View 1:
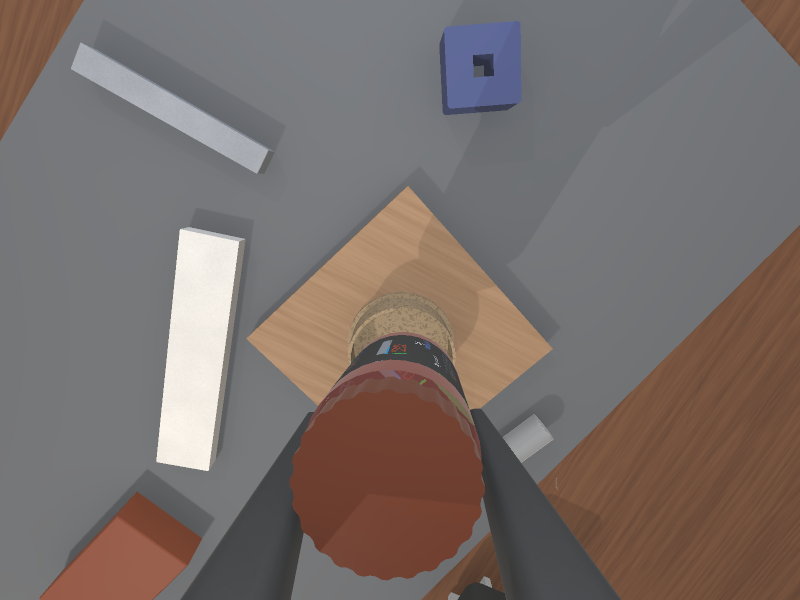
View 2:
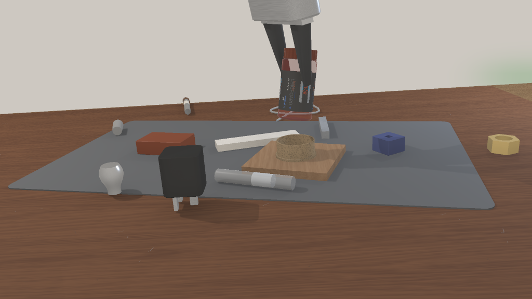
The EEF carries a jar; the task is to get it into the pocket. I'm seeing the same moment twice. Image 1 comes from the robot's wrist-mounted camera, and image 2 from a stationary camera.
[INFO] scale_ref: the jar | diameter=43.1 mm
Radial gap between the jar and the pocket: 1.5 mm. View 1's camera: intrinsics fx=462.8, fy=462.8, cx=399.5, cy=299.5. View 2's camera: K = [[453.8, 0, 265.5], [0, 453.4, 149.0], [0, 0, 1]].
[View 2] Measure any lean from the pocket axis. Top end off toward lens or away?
away

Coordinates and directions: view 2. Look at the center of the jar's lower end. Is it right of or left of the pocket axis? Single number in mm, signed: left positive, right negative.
0

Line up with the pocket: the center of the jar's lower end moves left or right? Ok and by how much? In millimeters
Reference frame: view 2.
0 mm

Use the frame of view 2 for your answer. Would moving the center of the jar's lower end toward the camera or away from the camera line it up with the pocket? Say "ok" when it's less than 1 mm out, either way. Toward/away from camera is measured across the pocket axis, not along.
ok

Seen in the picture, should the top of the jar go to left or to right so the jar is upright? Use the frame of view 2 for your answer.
left

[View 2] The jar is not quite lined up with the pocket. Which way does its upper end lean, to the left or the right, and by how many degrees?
To the right, 7°

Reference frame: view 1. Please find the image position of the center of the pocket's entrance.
(401, 359)

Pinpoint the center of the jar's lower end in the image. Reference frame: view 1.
(403, 385)

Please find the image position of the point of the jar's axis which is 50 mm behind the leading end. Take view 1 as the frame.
(396, 428)

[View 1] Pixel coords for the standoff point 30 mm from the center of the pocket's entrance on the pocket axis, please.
(403, 388)

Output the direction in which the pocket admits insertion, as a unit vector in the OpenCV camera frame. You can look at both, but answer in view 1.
[-0.02, -0.25, 0.97]

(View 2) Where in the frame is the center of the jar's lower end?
(294, 118)

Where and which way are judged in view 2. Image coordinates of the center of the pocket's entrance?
(295, 139)

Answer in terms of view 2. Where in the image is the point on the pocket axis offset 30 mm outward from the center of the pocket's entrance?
(294, 116)

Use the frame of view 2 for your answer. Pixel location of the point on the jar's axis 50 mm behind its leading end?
(298, 78)

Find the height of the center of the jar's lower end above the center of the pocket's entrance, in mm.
28 mm

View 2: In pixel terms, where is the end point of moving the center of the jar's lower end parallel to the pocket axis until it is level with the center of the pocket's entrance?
(295, 139)

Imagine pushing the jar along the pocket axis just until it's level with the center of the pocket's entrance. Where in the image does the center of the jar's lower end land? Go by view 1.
(401, 359)

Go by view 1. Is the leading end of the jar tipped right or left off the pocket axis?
Right

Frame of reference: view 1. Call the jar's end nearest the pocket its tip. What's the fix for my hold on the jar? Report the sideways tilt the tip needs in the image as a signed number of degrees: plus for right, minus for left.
-3°
